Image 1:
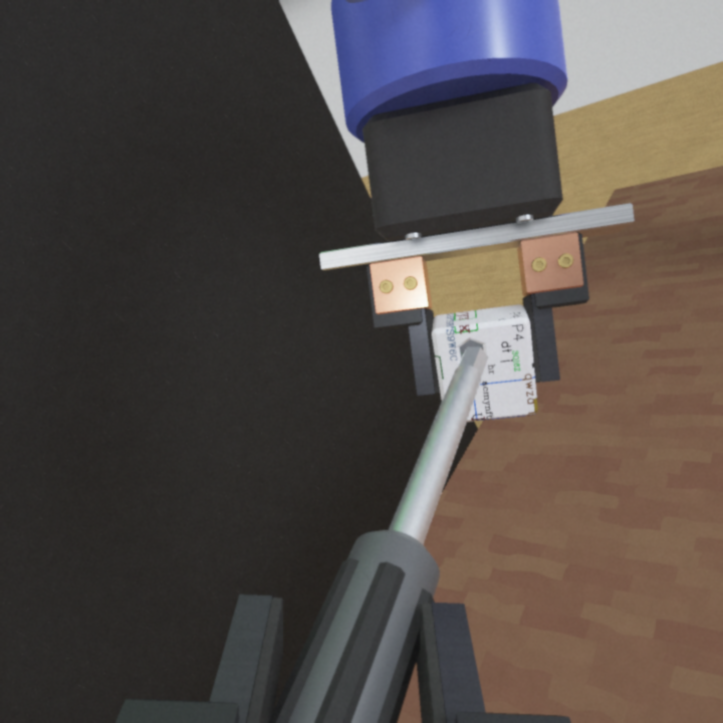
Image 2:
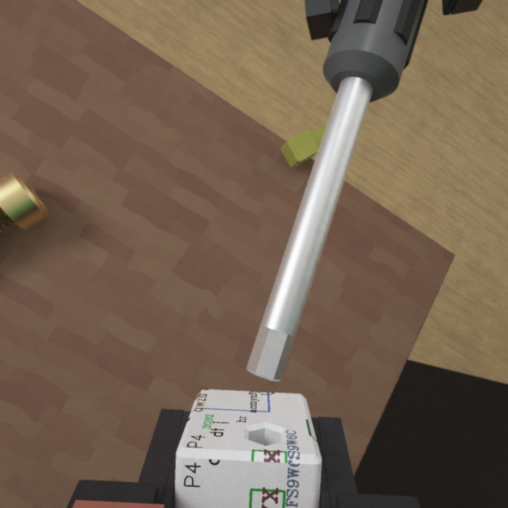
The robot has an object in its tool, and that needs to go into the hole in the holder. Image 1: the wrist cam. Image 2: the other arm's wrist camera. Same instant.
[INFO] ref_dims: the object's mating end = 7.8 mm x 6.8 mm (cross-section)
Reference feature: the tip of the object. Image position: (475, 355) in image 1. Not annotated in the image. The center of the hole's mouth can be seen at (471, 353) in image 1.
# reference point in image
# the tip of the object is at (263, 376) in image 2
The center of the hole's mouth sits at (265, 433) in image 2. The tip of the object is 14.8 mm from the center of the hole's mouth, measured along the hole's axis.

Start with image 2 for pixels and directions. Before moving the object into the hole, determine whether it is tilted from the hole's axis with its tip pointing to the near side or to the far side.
Near side
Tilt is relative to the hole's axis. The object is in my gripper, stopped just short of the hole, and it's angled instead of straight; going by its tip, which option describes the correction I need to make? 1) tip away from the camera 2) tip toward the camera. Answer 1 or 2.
1
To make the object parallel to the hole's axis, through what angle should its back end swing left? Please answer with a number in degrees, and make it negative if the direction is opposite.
16
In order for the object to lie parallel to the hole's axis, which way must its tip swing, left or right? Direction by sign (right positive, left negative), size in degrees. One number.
16
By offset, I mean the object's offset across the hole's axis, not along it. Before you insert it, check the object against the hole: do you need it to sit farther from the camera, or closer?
Farther
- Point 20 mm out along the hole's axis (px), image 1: (473, 377)
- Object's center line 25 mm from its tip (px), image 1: (454, 410)
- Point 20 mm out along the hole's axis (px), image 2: (269, 346)
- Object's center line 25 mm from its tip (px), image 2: (298, 265)
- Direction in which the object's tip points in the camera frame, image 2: [-0.32, 0.93, -0.16]
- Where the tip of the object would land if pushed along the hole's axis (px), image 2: (259, 443)
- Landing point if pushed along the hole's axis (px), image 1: (474, 339)
